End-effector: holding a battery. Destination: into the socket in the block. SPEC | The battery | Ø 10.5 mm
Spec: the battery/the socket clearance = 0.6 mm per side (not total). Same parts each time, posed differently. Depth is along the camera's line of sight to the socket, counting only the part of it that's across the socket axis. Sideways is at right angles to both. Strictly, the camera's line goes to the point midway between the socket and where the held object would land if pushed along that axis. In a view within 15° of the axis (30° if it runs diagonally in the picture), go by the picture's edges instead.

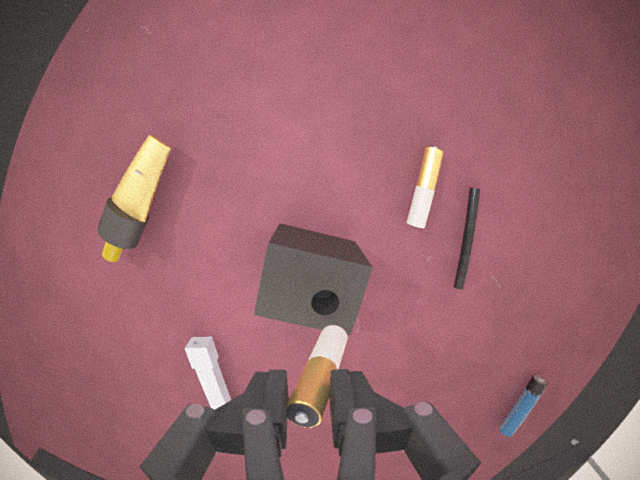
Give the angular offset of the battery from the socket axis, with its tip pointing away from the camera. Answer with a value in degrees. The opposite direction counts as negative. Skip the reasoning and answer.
3
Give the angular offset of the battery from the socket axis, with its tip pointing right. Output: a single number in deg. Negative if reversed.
16
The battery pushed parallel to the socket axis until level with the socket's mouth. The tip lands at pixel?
x=332, y=323
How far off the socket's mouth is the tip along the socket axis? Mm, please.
10.8 mm

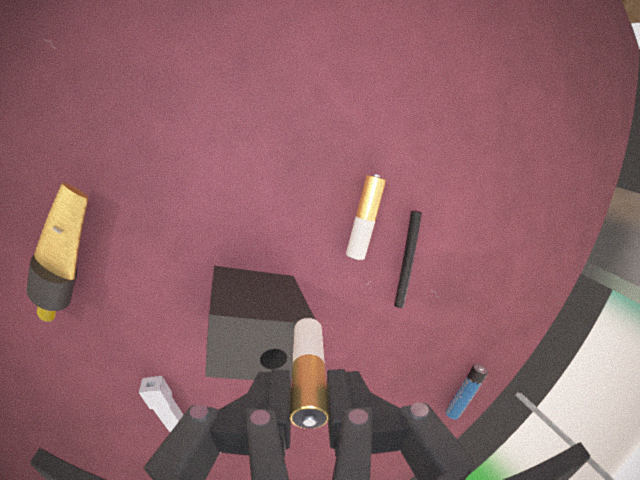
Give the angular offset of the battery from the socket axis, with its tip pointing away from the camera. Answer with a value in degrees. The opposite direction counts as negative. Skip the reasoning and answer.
4
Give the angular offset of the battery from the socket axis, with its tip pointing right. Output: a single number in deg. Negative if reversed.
14
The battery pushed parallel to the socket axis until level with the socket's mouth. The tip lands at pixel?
x=306, y=325
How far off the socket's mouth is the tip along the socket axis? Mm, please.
2.5 mm

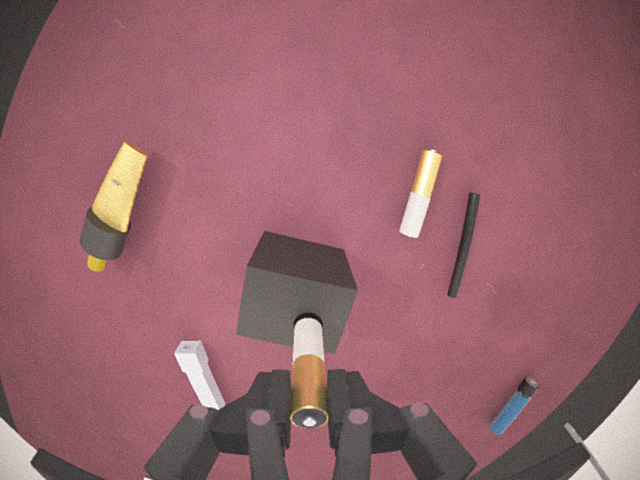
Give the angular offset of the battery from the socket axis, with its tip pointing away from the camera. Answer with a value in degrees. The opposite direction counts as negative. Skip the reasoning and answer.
0
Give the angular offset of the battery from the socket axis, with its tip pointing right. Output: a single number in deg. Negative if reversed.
0
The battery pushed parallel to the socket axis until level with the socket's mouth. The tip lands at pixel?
x=308, y=324
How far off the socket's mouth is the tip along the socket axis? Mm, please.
2.9 mm

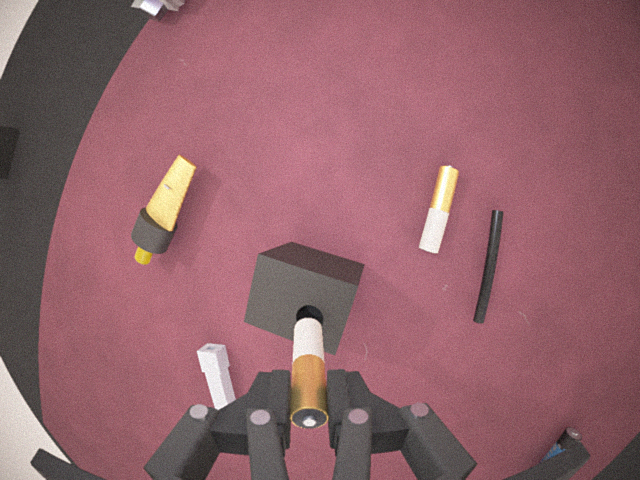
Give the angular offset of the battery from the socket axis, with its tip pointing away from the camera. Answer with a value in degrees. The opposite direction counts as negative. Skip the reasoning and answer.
-3
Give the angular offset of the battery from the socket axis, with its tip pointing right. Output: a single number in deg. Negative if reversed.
-18
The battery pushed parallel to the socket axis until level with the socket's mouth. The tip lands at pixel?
x=311, y=322
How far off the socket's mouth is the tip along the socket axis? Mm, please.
6.4 mm

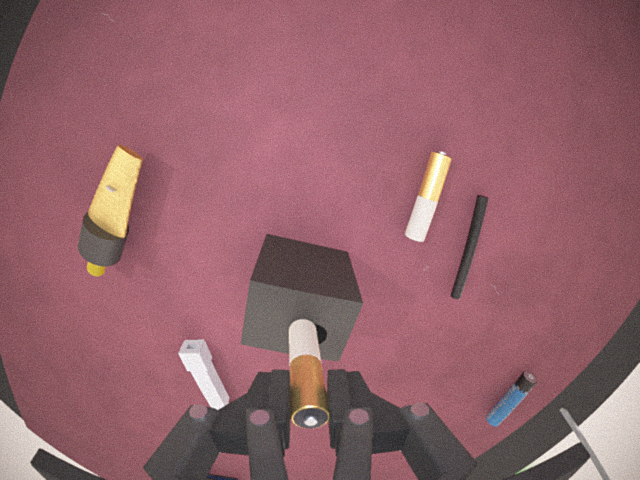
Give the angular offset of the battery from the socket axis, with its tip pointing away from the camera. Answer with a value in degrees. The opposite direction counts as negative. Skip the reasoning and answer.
5
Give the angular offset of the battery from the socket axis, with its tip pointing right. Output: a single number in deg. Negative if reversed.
-3
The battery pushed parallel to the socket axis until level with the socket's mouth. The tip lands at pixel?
x=302, y=328
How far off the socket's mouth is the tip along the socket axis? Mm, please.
0.7 mm

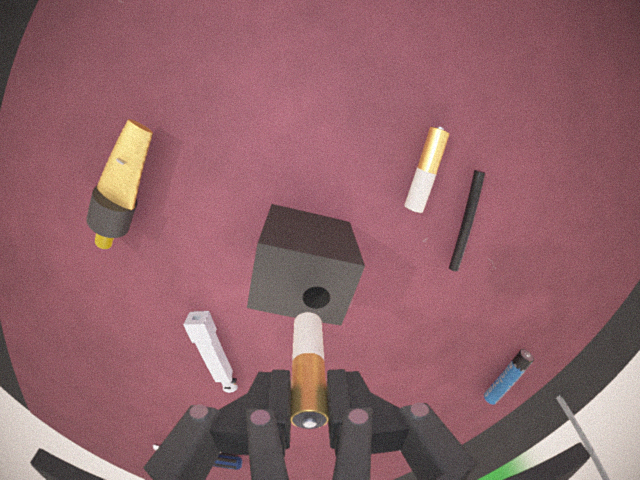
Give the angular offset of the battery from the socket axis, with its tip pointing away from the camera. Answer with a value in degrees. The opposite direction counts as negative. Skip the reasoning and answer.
2
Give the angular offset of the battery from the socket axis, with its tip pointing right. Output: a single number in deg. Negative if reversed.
0
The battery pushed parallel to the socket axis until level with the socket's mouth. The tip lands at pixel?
x=307, y=302
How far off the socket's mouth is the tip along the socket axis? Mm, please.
12.6 mm
